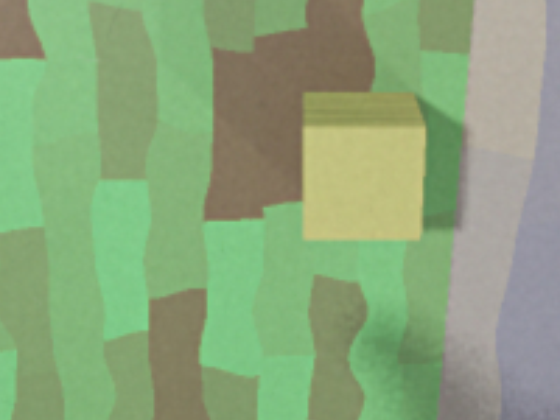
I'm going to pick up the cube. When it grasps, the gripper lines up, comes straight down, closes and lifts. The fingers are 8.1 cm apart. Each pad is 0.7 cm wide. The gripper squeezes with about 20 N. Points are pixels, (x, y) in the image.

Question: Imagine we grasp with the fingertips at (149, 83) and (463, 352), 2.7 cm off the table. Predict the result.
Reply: The fingers miss it, and close on air.
